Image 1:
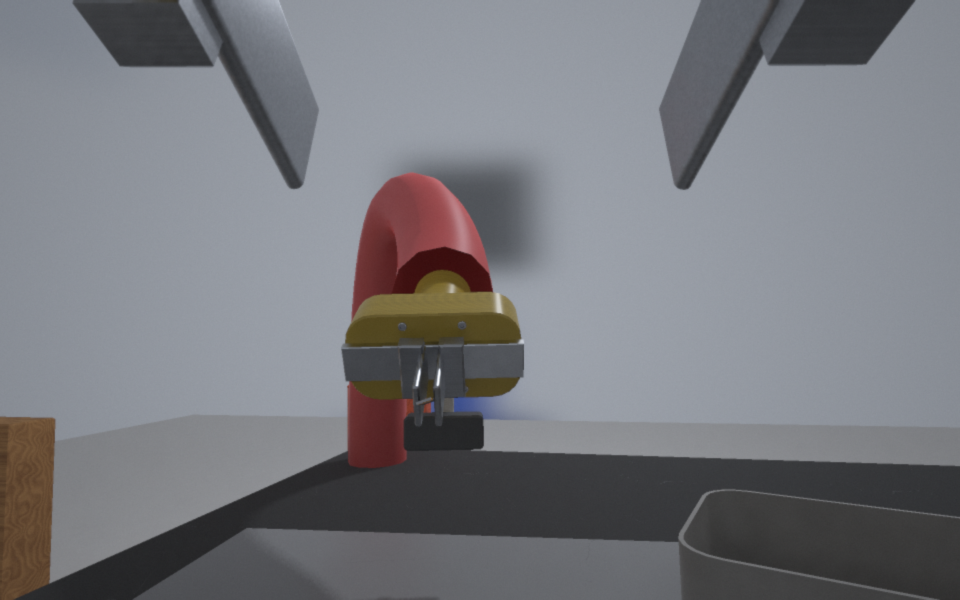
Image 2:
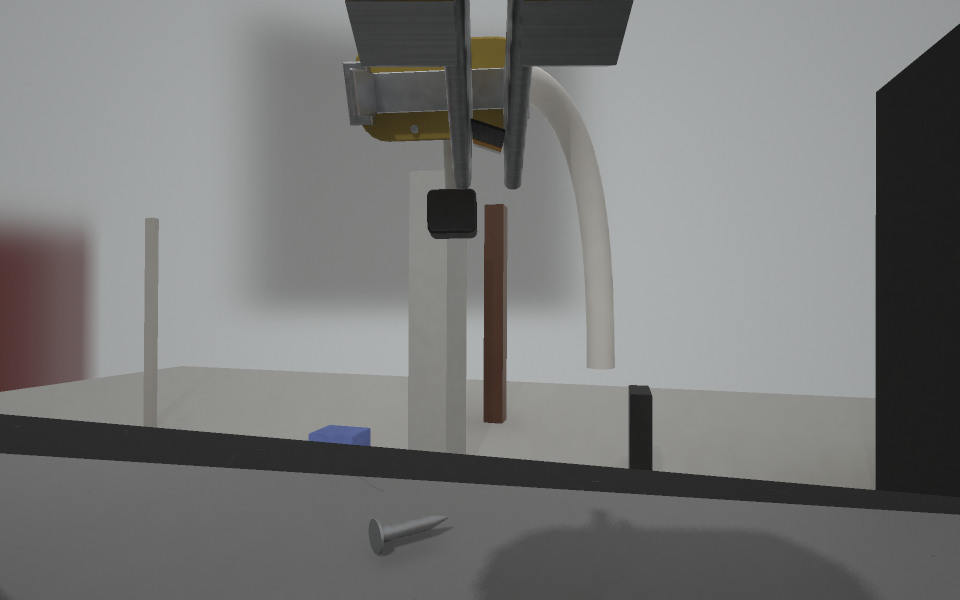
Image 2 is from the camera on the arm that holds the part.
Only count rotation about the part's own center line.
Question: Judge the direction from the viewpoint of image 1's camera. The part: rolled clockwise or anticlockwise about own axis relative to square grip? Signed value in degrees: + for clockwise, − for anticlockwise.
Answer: -18
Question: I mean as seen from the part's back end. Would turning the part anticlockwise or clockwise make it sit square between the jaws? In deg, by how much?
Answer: anticlockwise, 18°
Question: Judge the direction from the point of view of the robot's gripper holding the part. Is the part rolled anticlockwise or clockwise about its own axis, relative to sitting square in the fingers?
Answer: clockwise
